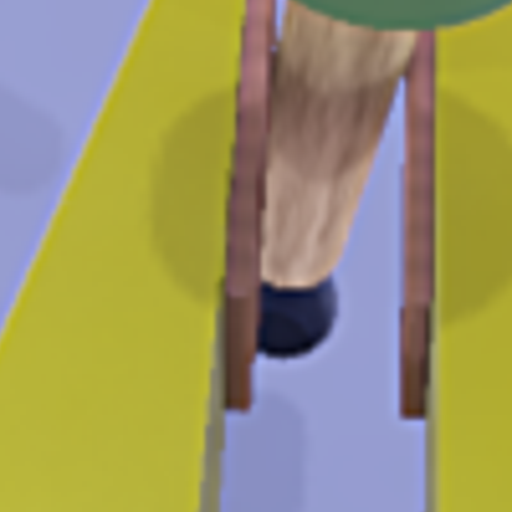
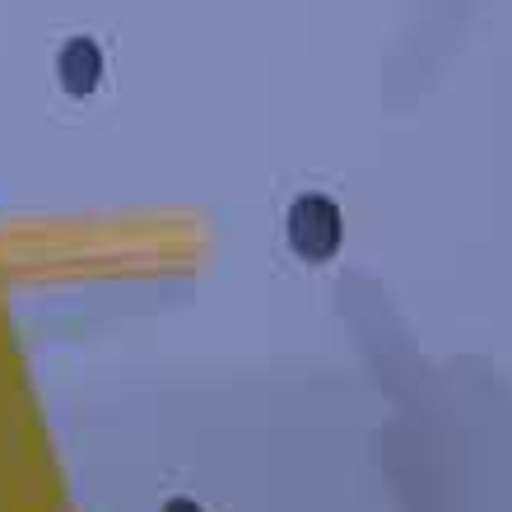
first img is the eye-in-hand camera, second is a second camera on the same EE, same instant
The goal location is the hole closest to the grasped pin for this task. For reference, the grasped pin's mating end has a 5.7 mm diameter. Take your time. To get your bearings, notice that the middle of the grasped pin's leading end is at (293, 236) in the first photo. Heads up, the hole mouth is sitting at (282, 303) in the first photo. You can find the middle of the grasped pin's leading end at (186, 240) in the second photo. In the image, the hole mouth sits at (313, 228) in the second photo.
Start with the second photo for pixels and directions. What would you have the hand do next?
It's lined up and straight, so slide it straight in.
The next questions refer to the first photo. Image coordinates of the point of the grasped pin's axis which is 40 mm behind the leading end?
(349, 24)
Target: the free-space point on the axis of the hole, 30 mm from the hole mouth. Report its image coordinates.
(315, 185)
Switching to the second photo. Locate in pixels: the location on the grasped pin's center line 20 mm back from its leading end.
(22, 251)
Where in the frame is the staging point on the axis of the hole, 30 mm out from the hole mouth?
(96, 243)
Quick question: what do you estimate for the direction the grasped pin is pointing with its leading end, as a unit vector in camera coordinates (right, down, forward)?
[0.80, -0.01, 0.60]
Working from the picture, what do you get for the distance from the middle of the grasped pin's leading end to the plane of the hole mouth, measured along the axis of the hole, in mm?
18.3 mm
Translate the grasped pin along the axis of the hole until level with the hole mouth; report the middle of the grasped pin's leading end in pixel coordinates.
(310, 231)
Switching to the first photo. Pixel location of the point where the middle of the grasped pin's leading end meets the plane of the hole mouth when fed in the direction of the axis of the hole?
(275, 303)
